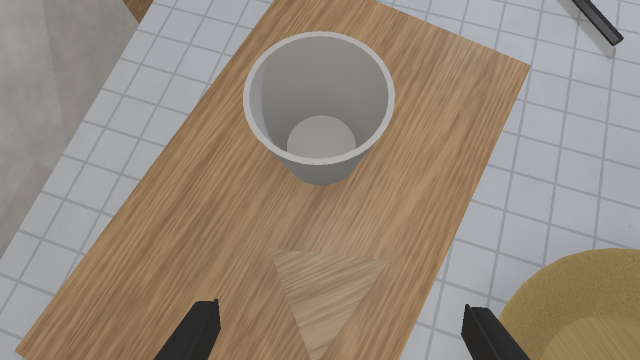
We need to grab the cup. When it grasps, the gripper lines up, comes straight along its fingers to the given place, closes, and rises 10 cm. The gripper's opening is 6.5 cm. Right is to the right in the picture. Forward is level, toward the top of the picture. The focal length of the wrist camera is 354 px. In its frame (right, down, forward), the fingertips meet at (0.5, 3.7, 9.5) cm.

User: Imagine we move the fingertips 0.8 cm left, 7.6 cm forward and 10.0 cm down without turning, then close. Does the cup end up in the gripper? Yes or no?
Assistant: No

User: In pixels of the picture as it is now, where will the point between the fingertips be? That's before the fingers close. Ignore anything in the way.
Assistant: (318, 171)

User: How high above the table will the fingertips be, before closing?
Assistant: 4.9 cm

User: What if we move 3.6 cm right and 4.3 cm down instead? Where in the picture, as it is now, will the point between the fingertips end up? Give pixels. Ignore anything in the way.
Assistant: (432, 309)

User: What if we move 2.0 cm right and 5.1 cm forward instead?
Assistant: (402, 141)

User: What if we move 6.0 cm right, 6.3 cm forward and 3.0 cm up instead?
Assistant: (593, 39)

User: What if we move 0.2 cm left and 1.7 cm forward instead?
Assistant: (333, 252)
